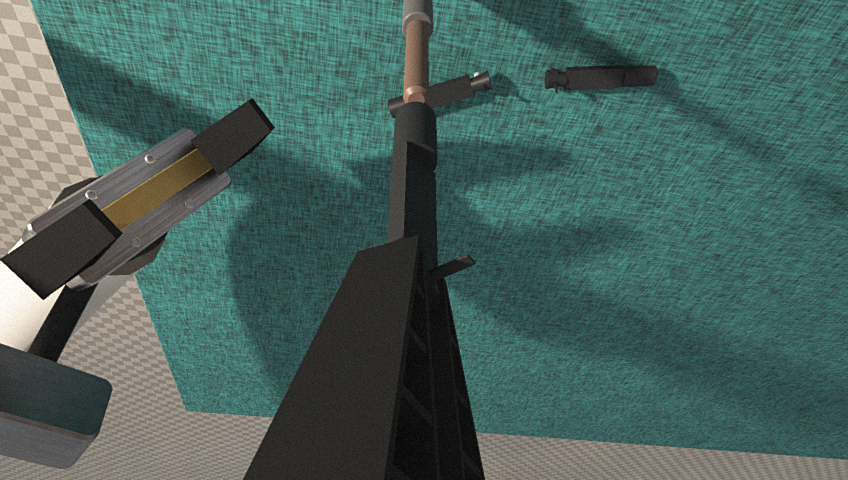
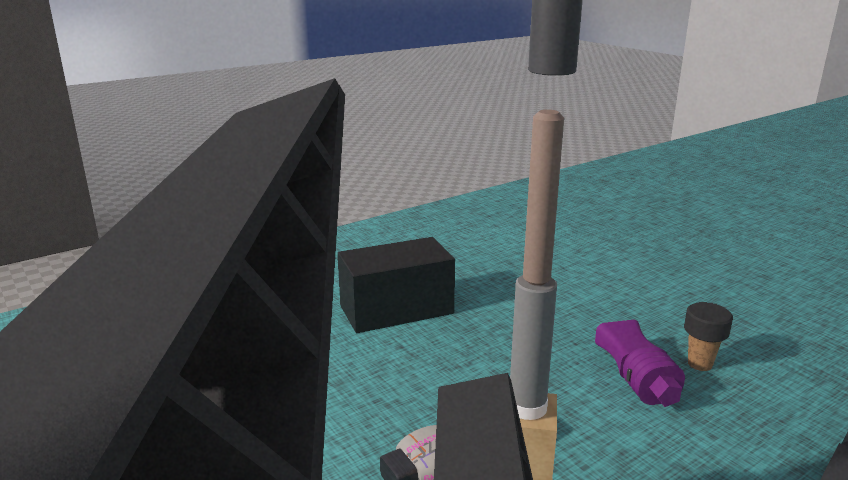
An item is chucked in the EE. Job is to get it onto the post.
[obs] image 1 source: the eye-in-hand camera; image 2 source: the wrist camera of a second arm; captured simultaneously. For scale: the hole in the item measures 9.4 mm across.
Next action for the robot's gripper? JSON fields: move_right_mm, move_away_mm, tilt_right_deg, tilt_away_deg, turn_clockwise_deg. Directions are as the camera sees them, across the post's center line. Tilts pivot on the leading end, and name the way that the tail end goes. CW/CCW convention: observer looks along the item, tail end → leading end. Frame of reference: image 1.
{"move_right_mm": 0.0, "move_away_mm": 0.0, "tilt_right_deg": 0, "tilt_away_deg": 0, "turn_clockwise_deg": 0}
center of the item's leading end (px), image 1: [415, 119]
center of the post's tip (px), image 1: [416, 99]
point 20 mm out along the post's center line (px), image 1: [415, 133]
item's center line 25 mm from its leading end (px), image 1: [414, 166]
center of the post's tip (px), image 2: [549, 111]
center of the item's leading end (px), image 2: [552, 71]
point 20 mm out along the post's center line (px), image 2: [554, 41]
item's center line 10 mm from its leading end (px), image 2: [554, 35]
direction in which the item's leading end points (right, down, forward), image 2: [0.00, 0.91, 0.40]
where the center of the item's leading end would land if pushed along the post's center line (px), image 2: [549, 111]
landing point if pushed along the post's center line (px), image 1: [416, 99]
